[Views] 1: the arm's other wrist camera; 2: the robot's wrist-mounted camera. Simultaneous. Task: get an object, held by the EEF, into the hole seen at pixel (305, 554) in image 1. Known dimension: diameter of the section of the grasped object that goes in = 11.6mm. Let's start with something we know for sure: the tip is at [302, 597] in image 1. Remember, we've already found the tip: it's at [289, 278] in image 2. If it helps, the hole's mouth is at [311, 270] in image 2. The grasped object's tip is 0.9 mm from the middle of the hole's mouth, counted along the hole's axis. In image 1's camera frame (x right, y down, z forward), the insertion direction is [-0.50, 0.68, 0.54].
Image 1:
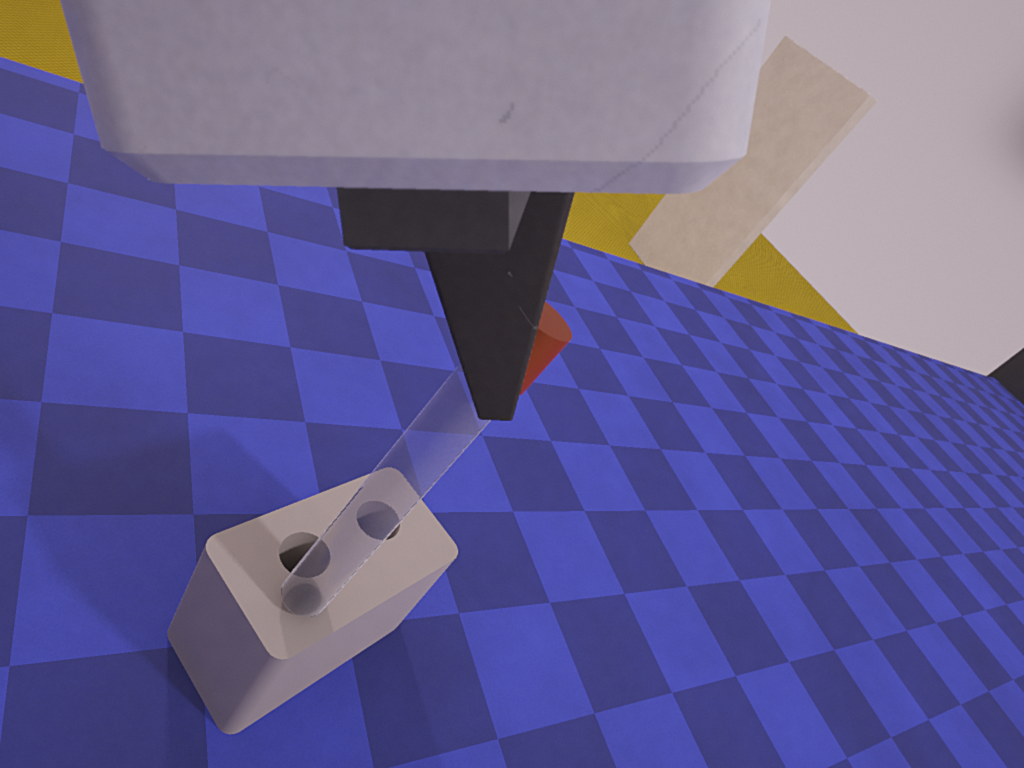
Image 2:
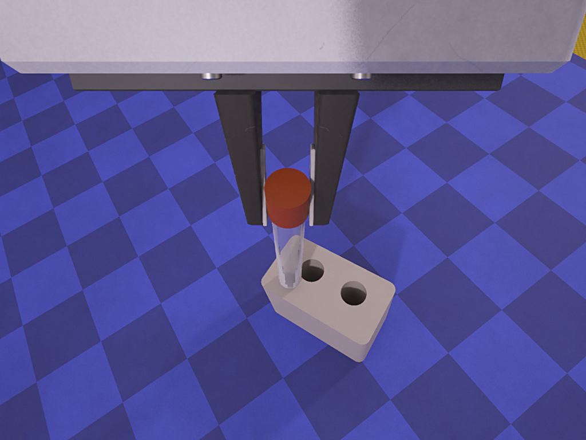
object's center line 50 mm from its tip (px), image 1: [413, 465]
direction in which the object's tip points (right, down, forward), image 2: [0.00, 0.43, 0.90]
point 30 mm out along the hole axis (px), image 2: [307, 244]
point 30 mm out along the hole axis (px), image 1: [347, 484]
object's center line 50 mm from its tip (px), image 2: [289, 242]
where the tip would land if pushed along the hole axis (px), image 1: [301, 598]
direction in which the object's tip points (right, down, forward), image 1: [-0.59, 0.68, 0.43]

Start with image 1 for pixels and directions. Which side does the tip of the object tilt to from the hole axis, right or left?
left

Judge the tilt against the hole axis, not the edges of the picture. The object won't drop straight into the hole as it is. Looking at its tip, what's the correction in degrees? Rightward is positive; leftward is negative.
+5.3°
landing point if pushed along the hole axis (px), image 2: [290, 278]

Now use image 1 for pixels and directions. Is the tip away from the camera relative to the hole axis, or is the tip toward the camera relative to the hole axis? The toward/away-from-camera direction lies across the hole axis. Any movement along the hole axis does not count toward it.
toward

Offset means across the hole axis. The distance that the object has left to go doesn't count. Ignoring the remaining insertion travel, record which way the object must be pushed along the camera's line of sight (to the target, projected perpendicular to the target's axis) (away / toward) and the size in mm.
Away, 11 mm

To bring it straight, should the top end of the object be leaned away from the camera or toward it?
Lean it 6.9 degrees toward the camera.

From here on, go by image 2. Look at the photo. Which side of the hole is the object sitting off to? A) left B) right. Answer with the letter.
A

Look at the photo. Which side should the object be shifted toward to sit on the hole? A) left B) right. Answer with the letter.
B
